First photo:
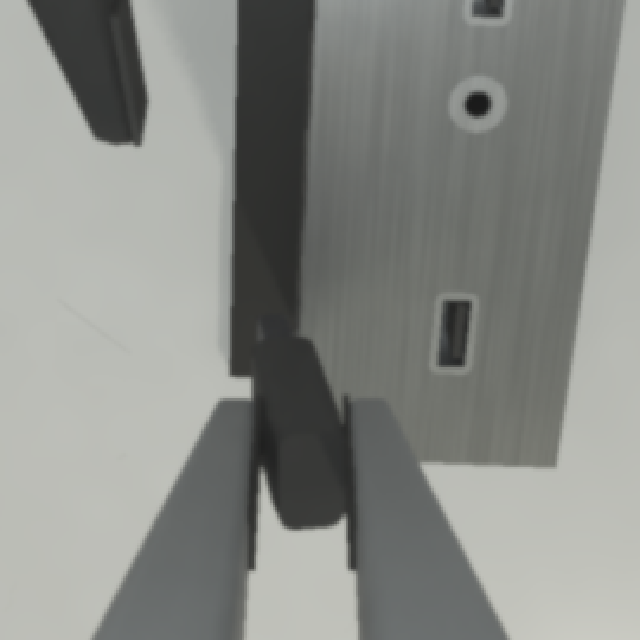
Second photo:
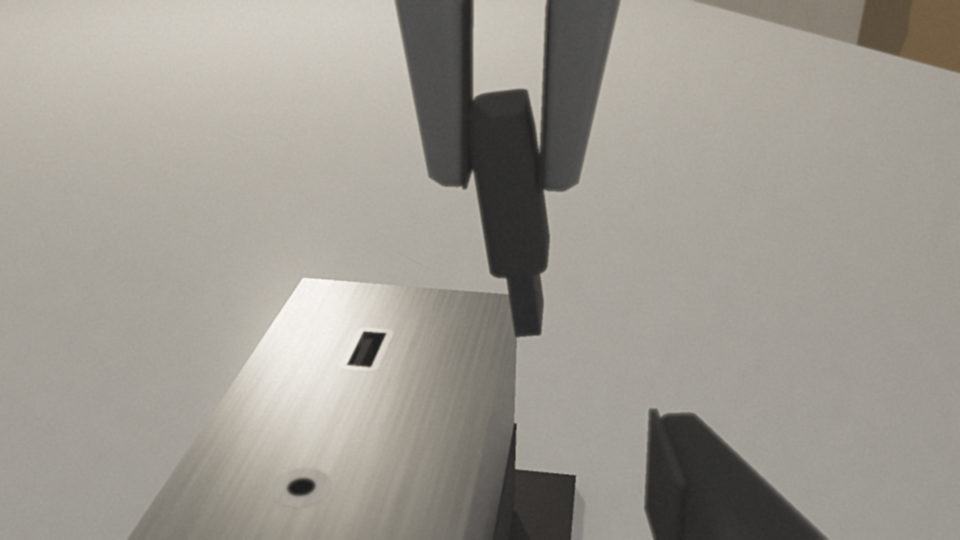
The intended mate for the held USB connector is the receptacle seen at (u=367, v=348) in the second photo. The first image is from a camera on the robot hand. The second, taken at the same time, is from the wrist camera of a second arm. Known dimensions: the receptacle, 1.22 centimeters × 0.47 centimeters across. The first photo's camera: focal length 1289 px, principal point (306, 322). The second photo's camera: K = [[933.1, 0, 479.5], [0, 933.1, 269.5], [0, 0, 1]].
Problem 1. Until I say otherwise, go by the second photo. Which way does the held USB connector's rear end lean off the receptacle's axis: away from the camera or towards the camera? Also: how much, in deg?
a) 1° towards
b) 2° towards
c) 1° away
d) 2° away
d
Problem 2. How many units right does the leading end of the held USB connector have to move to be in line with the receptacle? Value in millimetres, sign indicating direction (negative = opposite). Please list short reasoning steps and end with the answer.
Leading end at (530, 319), receptacle at (367, 348)
Gap along the axis ≈ 9.1 mm
Pushed straight in, it lands at (528, 364)
Its miss has a component of 161.2 px right
Scale that way ≈ 5.58 px/mm
Offset = 161.2 / 5.58 = 28.9 mm
So: -28.9
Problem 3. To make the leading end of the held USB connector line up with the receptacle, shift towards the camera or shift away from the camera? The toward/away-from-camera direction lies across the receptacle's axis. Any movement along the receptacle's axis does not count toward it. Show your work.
The second photo: leading end at (530, 319), receptacle at (367, 348)
The first photo: leading end at (271, 348), receptacle at (454, 333)
Let g be the gap along the axis, d the offset away from the second photo's camera, and s the offset to the right in the second photo
s ≈ 28.9 mm
In the second photo it looks 3.2 mm out along the axis: 0.85 g + 0.53 d - 0.05 s = 3.2
In the first photo it looks -4.3 mm out along the axis: 0.44 g + 0.89 d - 0.11 s = -4.3
Solving: g = 9.0 mm, d = -5.7 mm
So: Away
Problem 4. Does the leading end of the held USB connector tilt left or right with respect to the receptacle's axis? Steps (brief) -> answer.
Leading end at (530, 319)
30 mm back along its center line: (506, 155)
If it were straight, that would be at (536, 155)
The difference has a component of 29.4 px left
At about 6.3 px/mm, that's 29.4 / 6.3 = 4.7 mm
Its rear end leans asin(4.7 / 30) = 9° that way, so its leading end points right
So: Right
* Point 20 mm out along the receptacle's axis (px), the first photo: (467, 391)
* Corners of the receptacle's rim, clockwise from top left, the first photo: (442, 298), (472, 300), (464, 367), (436, 366)
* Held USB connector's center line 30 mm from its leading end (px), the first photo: (301, 448)
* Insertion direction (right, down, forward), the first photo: [0.00, -0.42, 0.91]
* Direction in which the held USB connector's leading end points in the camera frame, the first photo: [-0.16, -0.43, 0.89]
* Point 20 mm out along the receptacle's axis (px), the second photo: (361, 249)
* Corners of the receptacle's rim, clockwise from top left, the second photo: (363, 330), (387, 332), (371, 368), (345, 366)
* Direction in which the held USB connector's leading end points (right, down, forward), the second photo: [0.15, 0.89, 0.43]
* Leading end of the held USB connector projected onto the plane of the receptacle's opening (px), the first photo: (273, 323)
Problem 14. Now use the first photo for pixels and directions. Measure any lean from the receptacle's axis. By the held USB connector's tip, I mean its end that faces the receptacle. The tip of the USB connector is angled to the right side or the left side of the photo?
It is angled to the left side.
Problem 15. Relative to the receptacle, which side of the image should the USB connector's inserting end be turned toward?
Right
